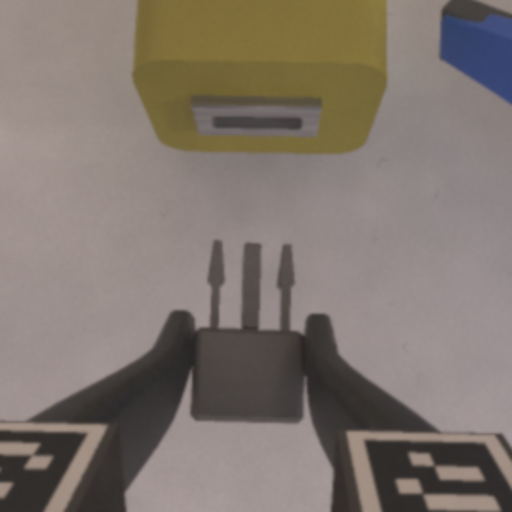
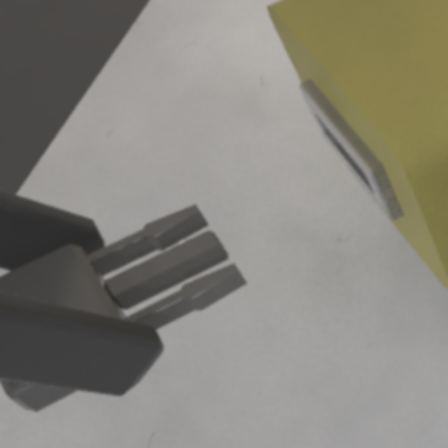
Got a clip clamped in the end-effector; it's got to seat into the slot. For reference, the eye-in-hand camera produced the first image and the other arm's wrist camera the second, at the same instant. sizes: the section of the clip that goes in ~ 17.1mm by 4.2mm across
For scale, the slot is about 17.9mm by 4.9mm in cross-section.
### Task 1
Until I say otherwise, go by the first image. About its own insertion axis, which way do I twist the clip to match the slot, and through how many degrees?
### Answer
Counterclockwise, through 6 degrees.
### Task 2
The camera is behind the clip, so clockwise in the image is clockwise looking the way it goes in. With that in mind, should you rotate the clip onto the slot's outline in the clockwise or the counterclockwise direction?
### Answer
Rotate it in the counterclockwise direction.
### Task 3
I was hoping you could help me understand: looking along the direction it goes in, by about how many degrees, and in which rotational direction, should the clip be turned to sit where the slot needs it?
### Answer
6° counterclockwise
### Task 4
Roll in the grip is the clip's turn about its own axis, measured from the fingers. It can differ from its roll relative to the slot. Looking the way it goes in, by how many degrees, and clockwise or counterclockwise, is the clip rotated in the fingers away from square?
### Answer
It's rotated 6° clockwise away from square.
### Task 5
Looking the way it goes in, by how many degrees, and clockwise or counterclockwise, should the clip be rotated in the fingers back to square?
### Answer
It should be rotated 6° counterclockwise back to square.
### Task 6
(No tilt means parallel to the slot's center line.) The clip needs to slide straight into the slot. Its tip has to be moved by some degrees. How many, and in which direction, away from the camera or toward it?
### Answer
3 degrees, toward the camera.
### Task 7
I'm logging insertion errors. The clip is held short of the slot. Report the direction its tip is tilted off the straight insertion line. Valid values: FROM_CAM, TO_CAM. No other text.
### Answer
FROM_CAM
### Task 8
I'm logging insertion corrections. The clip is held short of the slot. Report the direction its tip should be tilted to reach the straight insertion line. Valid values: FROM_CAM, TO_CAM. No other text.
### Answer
TO_CAM
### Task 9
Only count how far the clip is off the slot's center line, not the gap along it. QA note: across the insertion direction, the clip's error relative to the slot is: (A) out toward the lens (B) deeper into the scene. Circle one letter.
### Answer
B
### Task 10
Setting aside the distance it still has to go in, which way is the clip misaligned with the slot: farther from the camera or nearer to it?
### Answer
Farther
